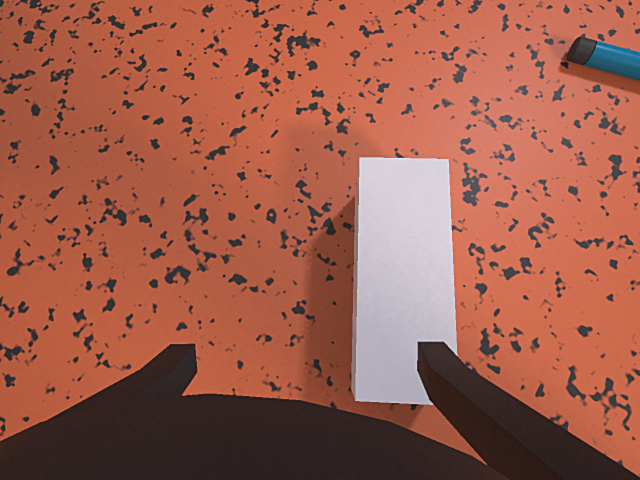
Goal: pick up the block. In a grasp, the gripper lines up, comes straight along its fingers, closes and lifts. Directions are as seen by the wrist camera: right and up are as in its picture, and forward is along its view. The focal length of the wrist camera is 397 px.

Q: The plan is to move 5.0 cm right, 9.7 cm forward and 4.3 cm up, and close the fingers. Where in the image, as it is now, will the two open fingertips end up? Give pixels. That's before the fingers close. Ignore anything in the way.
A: (340, 230) and (465, 227)

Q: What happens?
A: It's held firmly, and lifts cleanly.

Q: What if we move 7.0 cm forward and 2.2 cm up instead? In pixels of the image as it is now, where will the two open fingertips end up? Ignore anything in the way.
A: (241, 270) and (381, 267)

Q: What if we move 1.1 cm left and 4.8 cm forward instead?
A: (205, 325) and (363, 323)

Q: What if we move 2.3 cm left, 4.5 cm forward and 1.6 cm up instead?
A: (176, 289) and (337, 286)

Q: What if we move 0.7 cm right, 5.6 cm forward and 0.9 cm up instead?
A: (249, 301) and (401, 299)
